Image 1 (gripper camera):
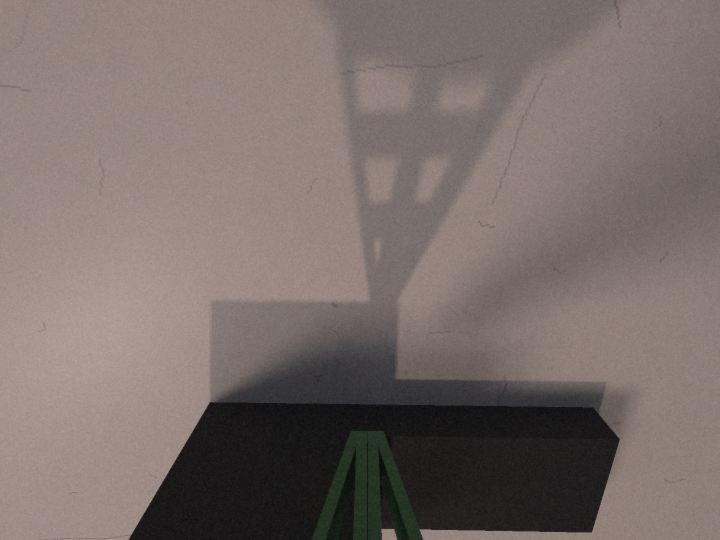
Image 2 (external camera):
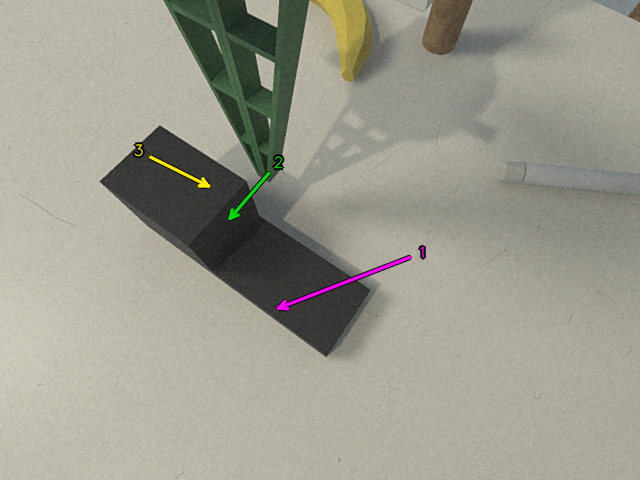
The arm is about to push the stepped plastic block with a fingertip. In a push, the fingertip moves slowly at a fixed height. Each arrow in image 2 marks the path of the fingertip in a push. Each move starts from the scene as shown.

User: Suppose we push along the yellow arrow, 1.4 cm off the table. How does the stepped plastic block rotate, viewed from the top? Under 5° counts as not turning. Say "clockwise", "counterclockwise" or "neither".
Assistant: clockwise

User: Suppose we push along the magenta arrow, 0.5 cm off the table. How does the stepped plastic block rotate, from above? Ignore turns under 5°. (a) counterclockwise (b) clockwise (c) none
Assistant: b
